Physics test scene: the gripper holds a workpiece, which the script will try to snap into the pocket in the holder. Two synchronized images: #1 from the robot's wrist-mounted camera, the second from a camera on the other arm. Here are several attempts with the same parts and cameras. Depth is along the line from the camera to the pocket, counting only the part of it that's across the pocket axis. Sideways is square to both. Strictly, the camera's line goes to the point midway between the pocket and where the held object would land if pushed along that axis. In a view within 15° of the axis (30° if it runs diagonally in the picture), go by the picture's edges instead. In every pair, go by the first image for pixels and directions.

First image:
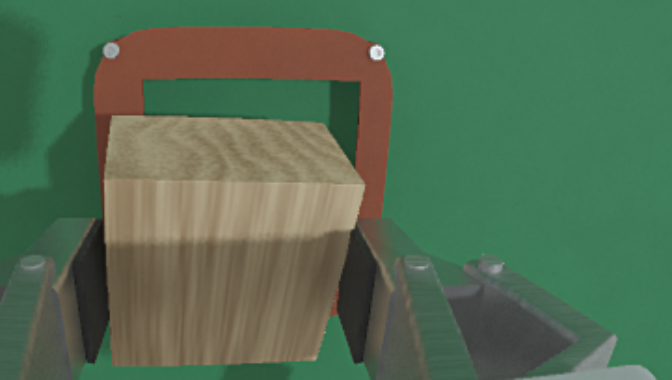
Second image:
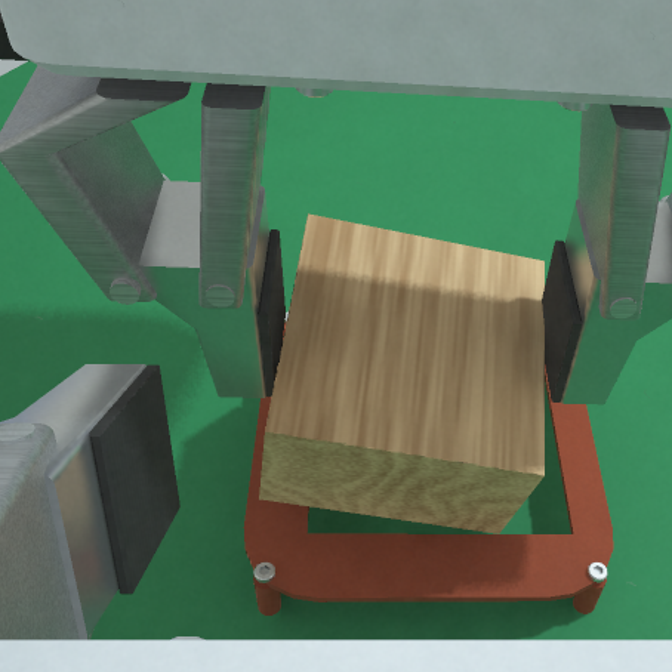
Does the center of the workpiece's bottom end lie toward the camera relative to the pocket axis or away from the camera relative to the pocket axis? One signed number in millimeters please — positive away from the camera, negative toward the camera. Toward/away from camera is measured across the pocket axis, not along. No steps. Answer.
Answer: 3.0

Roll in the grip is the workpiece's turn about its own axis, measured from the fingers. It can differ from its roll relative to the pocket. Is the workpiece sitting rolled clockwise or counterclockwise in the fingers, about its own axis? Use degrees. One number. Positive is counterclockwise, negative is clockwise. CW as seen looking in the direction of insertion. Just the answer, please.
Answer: -5

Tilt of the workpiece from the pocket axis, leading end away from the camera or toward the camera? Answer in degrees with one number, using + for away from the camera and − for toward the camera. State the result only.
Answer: -12

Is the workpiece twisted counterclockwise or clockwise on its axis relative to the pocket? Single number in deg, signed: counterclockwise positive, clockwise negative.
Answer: -5

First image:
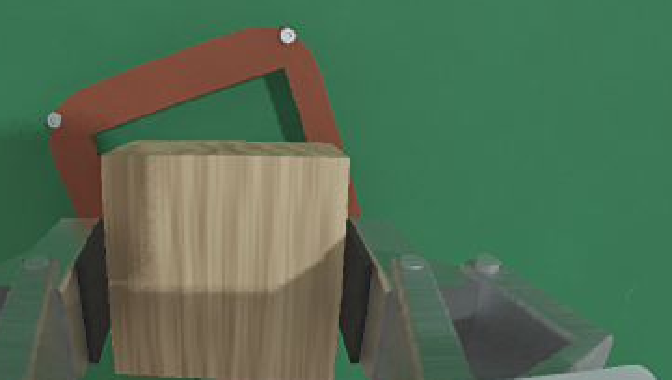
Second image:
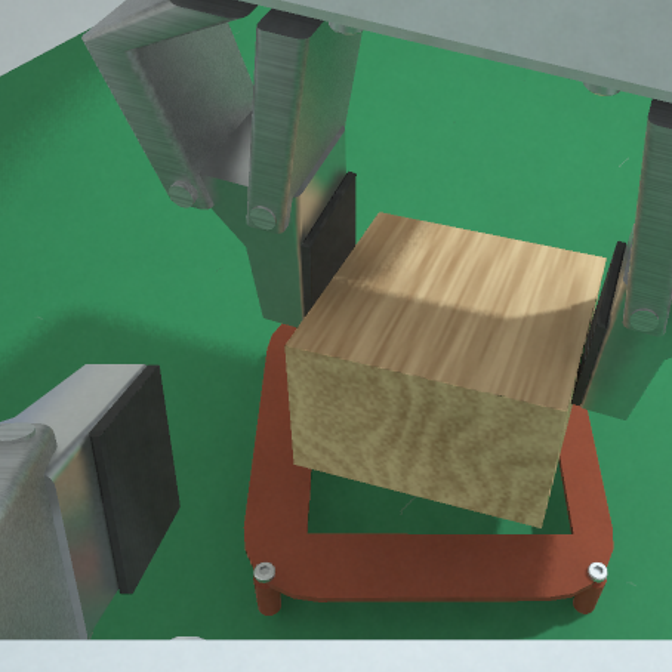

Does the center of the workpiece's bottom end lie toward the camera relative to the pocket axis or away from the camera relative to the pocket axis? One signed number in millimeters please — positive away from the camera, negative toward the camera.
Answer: 6.6

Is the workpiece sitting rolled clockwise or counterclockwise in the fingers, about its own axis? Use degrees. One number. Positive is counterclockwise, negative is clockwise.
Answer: 0

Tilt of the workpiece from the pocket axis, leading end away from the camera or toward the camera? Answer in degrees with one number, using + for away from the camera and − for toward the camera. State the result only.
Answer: 6

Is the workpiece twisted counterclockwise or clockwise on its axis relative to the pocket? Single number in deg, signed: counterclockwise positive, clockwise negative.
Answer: -19

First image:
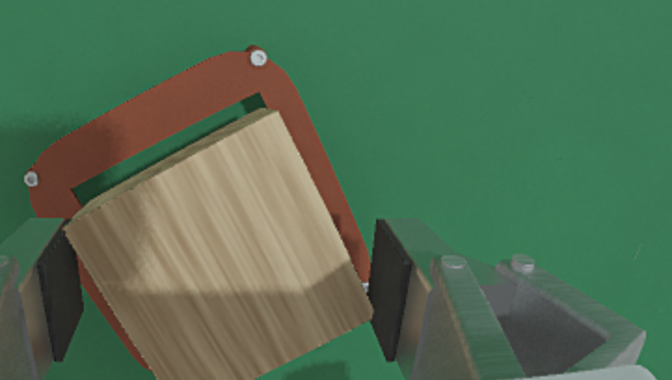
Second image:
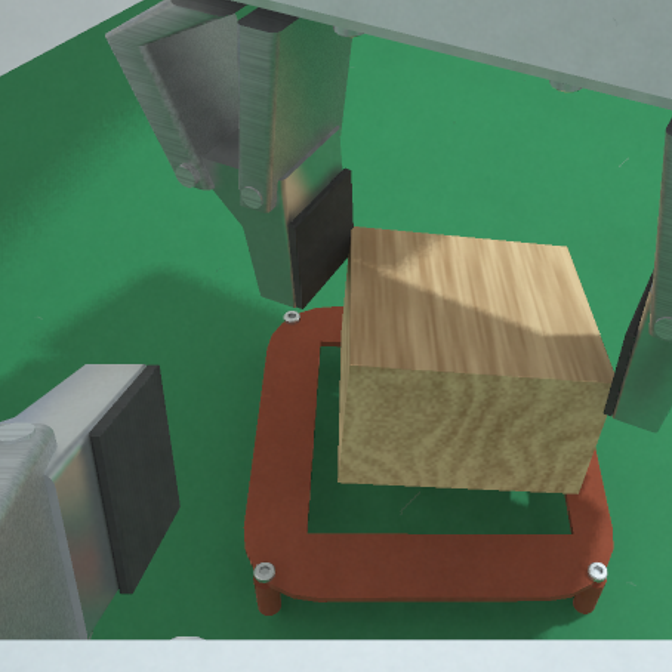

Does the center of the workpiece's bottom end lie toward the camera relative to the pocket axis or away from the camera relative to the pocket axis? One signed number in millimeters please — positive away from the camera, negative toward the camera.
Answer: -0.9

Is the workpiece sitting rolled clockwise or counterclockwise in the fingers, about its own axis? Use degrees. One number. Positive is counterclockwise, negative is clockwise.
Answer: 28

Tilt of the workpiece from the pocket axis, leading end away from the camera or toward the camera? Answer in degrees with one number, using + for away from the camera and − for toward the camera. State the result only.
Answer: 9

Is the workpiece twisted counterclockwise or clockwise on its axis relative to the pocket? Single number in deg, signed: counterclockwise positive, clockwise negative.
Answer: 1

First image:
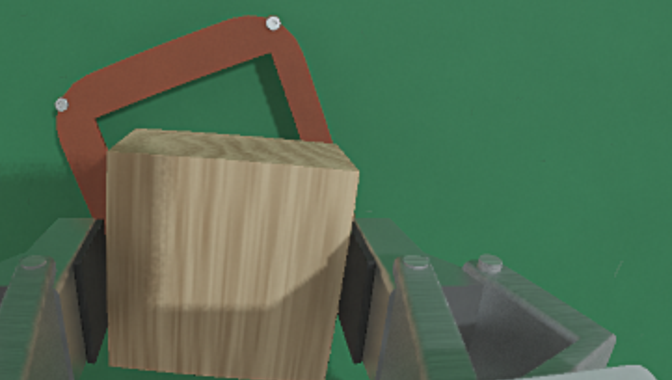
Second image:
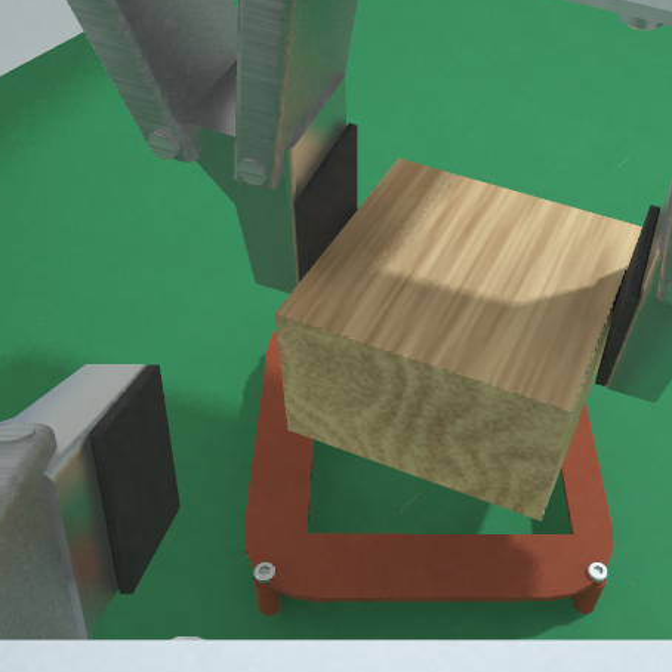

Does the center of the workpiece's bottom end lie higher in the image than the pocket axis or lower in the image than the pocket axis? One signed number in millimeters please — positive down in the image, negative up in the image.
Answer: 9.3

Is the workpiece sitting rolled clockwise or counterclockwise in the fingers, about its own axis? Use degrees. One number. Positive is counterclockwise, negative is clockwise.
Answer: -4

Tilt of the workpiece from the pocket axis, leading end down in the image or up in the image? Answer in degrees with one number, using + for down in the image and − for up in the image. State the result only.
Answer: -1

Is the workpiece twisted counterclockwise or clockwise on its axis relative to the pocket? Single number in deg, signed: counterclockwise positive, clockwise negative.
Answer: -24

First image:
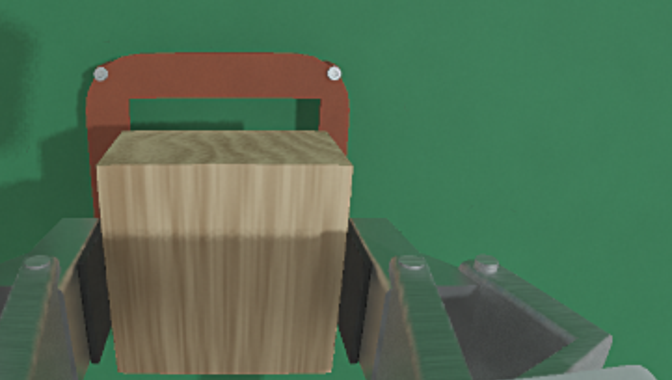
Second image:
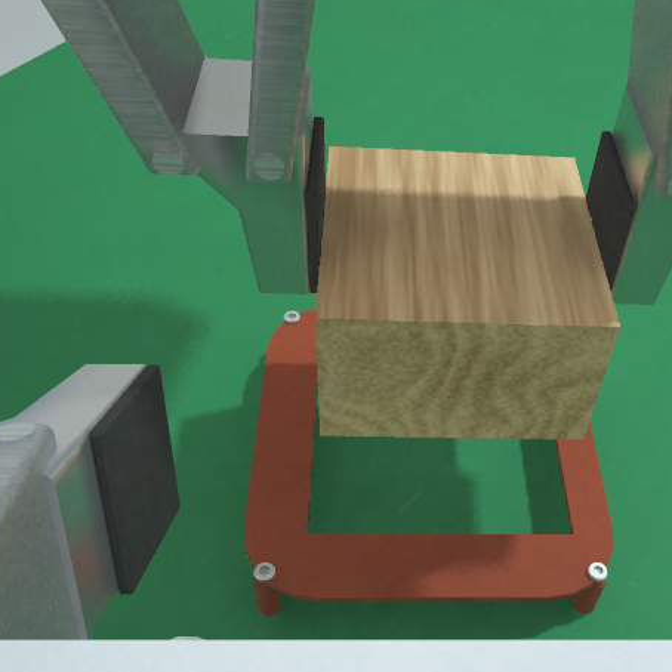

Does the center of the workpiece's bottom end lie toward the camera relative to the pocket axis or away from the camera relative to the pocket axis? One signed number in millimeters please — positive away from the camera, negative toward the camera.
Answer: 0.0

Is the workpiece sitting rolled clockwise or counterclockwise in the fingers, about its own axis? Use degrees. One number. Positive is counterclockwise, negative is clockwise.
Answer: 0

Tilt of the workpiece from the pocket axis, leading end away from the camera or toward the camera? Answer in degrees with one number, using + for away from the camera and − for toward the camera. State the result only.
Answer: 0

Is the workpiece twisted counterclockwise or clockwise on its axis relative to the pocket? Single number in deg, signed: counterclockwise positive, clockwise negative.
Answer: 0

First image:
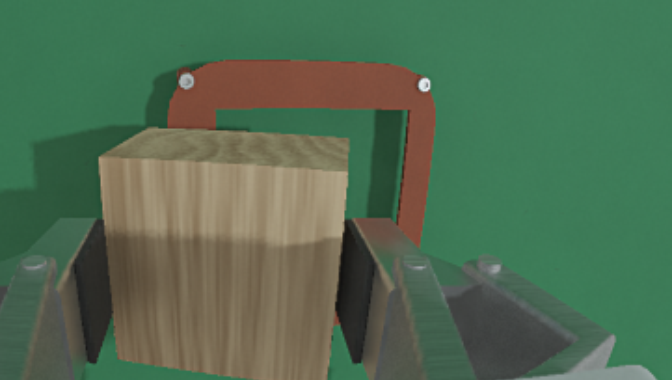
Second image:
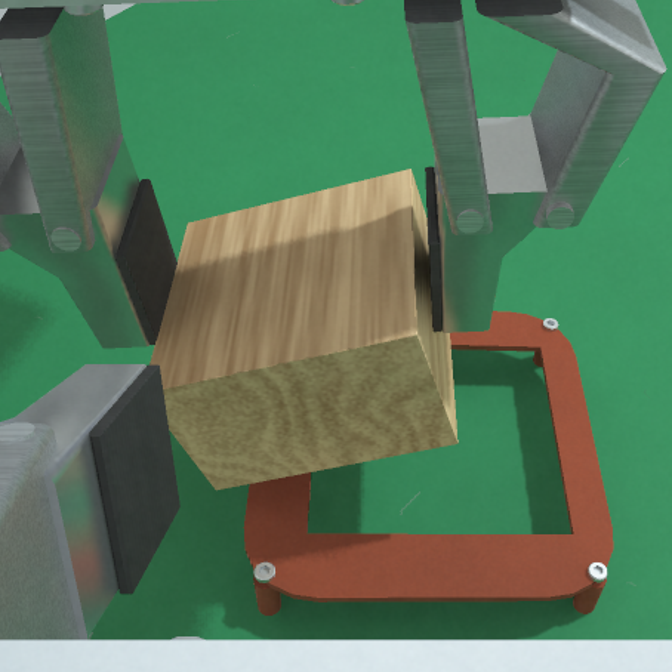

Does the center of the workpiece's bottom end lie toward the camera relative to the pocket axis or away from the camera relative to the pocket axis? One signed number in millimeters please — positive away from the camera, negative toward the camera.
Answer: -11.5

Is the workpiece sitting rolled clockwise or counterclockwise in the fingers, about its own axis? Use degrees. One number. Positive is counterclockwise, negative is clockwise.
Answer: 0

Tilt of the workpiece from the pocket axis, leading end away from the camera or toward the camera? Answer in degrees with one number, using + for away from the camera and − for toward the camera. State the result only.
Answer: 10

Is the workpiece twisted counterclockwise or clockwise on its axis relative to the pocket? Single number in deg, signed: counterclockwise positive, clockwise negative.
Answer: 0
